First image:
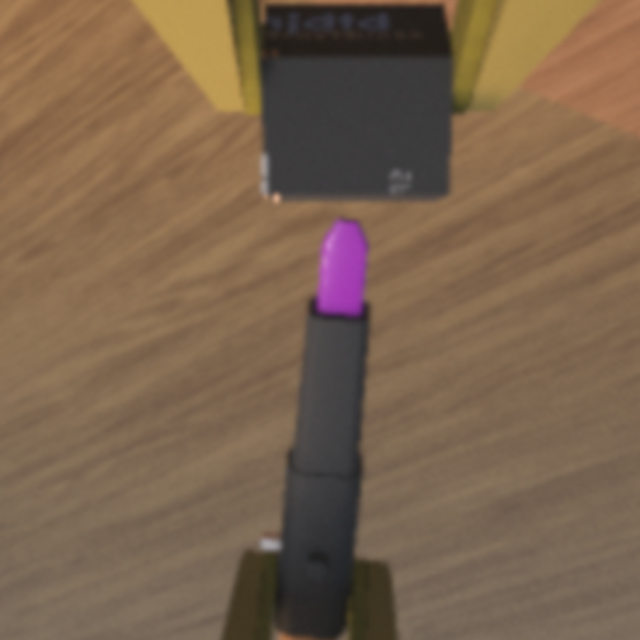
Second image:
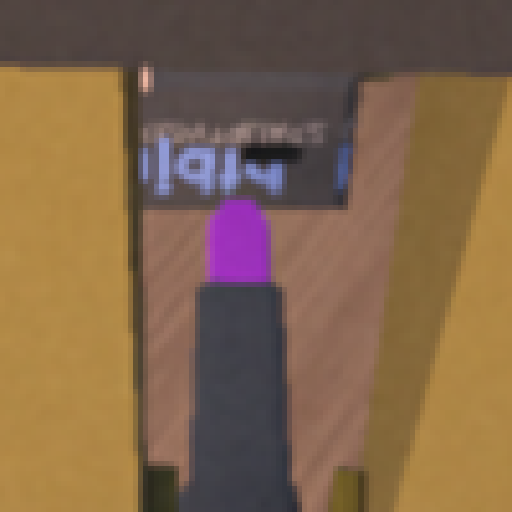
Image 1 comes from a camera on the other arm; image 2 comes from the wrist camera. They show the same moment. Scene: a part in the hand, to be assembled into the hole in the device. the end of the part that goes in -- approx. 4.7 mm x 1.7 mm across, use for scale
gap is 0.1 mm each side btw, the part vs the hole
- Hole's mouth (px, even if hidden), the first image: [377, 174]
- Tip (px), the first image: [347, 220]
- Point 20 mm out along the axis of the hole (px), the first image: [375, 344]
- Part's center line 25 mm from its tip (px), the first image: [329, 415]
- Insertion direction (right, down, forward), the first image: [0.00, -0.92, -0.38]
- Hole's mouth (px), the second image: [271, 153]
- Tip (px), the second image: [239, 202]
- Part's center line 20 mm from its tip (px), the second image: [239, 387]
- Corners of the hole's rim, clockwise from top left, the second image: [241, 143], [304, 143], [302, 163], [239, 163]
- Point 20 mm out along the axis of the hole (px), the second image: [294, 318]
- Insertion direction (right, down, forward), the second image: [-0.07, -0.75, 0.66]
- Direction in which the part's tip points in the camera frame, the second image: [0.00, -0.80, 0.61]
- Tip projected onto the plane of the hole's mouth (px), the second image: [233, 158]
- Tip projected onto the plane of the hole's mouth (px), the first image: [348, 172]
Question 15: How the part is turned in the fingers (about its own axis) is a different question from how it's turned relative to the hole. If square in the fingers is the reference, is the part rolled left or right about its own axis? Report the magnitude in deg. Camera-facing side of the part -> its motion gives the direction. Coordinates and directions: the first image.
0.0°
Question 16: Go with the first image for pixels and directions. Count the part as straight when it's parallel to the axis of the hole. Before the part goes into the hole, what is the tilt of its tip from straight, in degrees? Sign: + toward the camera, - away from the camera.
+4.0°
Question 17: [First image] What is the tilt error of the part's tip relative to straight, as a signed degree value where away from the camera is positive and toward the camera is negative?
-4.0°
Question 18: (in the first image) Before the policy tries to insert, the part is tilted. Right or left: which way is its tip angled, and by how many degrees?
Right, 4.2 degrees
